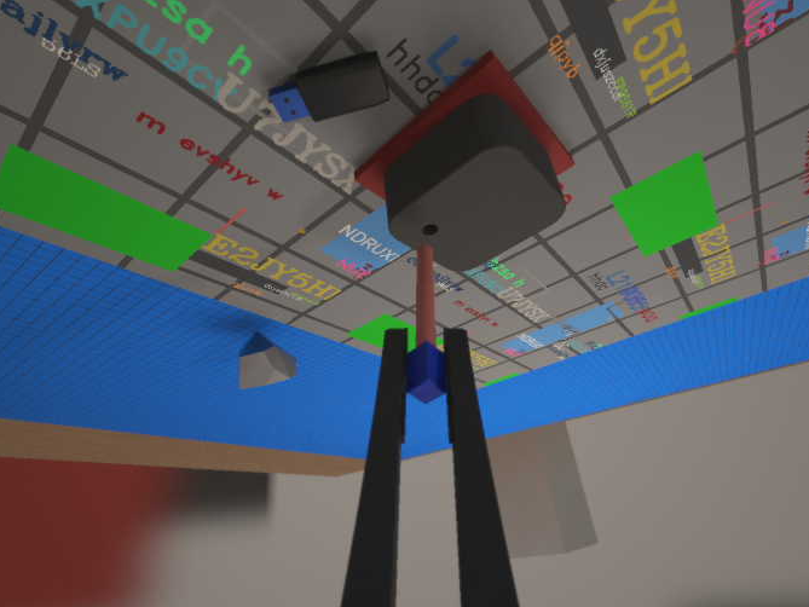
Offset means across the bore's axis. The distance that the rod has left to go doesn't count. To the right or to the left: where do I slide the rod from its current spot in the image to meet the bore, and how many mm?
To the right, 4 mm
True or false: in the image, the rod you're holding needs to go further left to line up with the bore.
False
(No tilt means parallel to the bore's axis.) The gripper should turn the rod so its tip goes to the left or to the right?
So the tip goes to the left.
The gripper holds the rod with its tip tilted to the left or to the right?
The tip is tilted to the right.
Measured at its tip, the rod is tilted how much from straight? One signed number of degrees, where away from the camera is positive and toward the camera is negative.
+20°
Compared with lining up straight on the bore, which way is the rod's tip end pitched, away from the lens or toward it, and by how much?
Away from the lens, 20°
